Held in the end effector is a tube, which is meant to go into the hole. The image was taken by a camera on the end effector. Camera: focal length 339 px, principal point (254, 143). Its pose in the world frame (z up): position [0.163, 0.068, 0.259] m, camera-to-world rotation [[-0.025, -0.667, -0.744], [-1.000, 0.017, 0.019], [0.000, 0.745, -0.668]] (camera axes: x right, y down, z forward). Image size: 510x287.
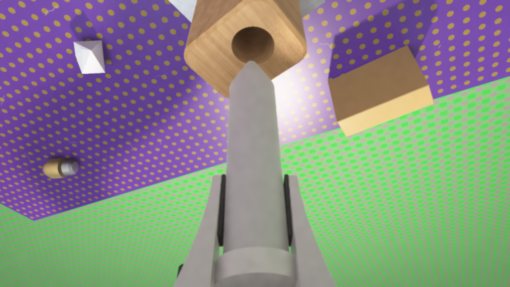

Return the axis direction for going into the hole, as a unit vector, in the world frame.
[0.00, 0.00, -1.00]
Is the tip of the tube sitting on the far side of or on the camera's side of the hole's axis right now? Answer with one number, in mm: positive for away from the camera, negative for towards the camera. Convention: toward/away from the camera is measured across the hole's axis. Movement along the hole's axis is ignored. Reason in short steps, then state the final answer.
Tip at (251, 65), hole at (252, 46)
Gap along the axis ≈ 7.8 mm
Pushed straight in, it lands at (251, 53)
Its miss has a component of 7.1 px away from the camera
Scale that way ≈ 2.2 px/mm
Offset = 7.1 / 2.2 = 3.2 mm
Final answer: 3.2
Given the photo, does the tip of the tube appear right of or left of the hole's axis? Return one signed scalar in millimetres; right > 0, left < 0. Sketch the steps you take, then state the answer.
Tip at (251, 65), hole at (252, 46)
Gap along the axis ≈ 7.8 mm
Pushed straight in, it lands at (251, 53)
Its miss has a component of 1.4 px left
Scale that way ≈ 2.52 px/mm
Offset = 1.4 / 2.52 = 0.6 mm
Final answer: -0.6
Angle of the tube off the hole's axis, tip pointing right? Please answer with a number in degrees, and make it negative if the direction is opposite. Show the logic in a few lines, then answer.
Tip at (251, 65)
50 mm back along its center line: (254, 172)
If it were straight, that would be at (250, 168)
The difference has a component of 4.0 px right
At about 3.47 px/mm, that's 4.0 / 3.47 = 1.2 mm
Its back end leans asin(1.2 / 50) = 1° that way, so its tip points left
Final answer: -1
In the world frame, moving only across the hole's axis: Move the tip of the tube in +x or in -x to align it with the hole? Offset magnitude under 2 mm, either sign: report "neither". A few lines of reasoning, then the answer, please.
Move right ≈ 0.5 mm, along [-0.04, -1.00, 0.00]
Move away from the camera ≈ -3.2 mm, along [-1.00, 0.04, 0.00]
x: 0.5 × -0.04 + -3.2 × -1.0 = 3.2 mm
Final answer: +x
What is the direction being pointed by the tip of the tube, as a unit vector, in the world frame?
[0.04, 0.02, -1.00]
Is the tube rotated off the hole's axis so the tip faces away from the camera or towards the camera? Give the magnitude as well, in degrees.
towards, 2°
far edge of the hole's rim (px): (252, 64)
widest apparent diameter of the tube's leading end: 11 px
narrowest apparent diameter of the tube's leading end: 9 px
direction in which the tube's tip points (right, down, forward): [-0.02, -0.77, 0.64]
